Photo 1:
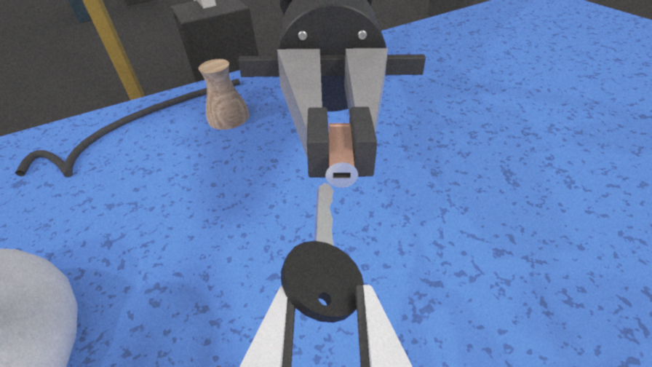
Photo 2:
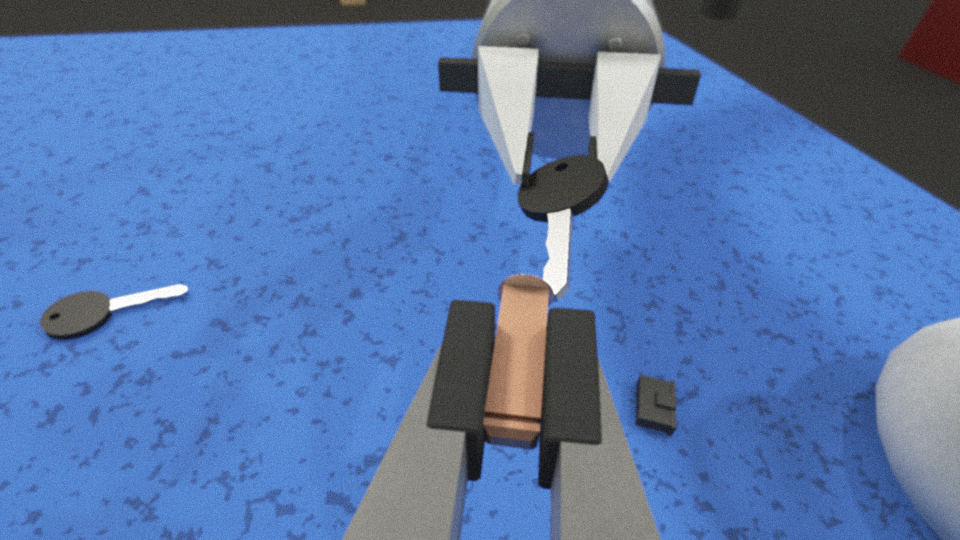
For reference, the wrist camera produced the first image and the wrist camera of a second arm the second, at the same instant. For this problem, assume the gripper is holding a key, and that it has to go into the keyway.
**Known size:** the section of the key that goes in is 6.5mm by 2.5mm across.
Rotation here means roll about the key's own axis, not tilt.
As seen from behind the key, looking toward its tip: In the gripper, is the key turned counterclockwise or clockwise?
clockwise
